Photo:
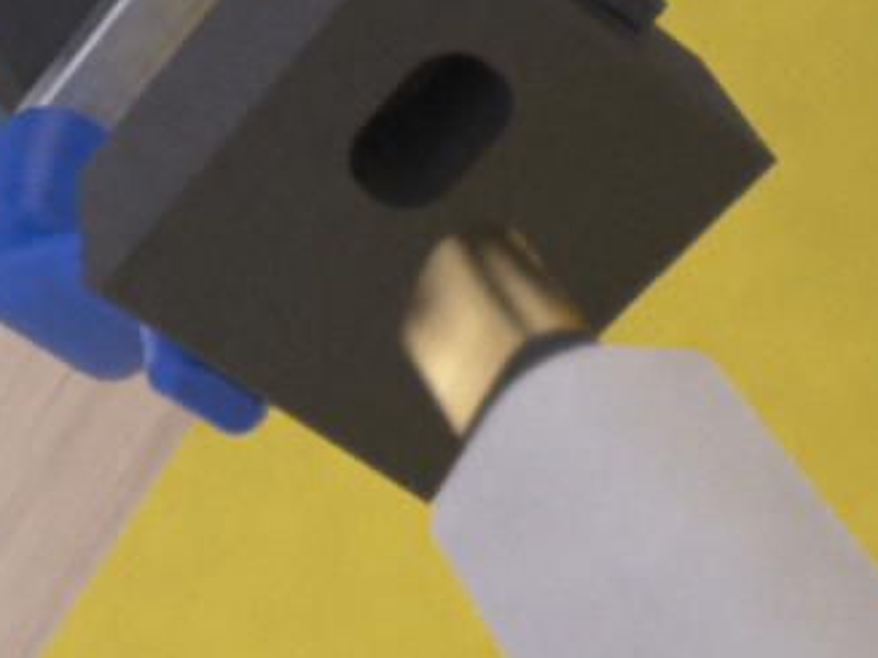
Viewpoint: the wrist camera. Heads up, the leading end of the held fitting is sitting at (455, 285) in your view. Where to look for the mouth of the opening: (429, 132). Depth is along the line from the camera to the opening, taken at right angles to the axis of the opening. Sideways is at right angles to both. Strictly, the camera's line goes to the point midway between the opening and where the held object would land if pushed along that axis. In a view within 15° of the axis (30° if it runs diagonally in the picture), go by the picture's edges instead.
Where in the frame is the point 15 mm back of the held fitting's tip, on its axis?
(589, 479)

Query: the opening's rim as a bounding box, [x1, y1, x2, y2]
[348, 51, 512, 209]

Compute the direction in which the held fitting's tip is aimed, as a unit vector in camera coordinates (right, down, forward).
[-0.30, -0.68, 0.67]

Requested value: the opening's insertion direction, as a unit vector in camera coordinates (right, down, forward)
[-0.01, -0.54, 0.84]

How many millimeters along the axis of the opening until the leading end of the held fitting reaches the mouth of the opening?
9 mm

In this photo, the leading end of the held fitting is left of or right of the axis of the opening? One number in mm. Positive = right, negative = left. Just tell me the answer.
-2

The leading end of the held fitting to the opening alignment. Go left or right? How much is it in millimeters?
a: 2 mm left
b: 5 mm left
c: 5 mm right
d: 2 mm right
d

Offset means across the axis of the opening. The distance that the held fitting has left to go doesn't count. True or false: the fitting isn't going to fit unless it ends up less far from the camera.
True

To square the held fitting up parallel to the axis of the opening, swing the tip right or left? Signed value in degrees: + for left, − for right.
-10

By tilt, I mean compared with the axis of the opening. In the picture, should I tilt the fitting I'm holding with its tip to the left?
No

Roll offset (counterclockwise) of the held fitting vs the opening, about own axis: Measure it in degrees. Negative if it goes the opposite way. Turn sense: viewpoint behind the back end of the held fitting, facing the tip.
19

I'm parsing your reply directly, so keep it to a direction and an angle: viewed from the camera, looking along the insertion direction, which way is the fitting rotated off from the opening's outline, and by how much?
counterclockwise 19°

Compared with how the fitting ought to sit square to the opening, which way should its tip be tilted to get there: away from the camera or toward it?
Away from the camera
